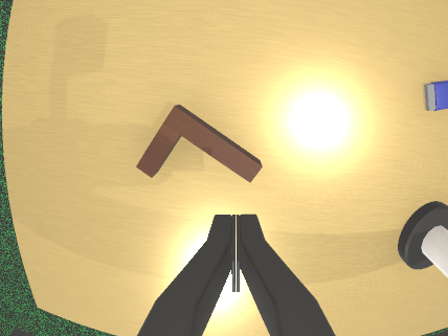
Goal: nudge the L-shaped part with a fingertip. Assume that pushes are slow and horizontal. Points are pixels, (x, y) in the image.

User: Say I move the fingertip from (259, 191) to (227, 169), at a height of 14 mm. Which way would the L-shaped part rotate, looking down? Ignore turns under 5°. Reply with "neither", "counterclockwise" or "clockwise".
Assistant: neither

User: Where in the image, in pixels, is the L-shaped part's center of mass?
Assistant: (195, 144)

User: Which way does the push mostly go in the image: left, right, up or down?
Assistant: left
